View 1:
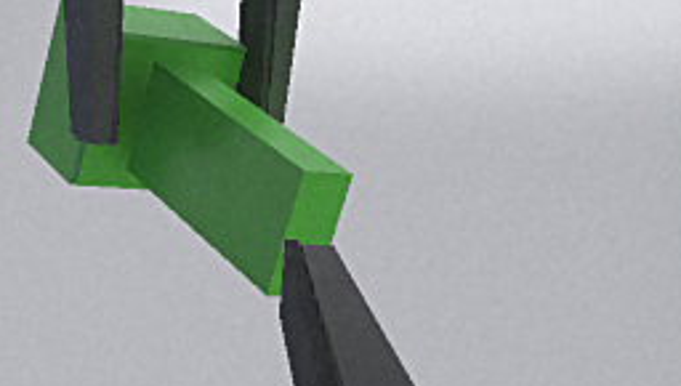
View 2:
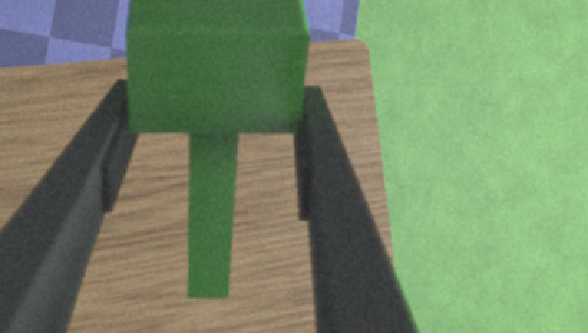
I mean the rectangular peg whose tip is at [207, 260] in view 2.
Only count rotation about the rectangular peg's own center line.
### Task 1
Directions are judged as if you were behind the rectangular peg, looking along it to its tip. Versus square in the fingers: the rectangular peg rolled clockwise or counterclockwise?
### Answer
counterclockwise
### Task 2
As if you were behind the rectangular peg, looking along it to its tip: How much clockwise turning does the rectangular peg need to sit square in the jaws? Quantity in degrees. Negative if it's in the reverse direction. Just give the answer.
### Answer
5
